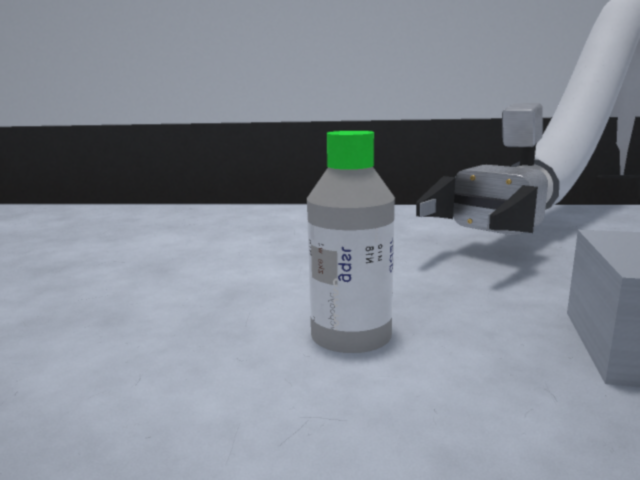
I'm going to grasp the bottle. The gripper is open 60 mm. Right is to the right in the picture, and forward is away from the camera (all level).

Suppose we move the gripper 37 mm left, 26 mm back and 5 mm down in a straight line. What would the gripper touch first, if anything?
Nothing
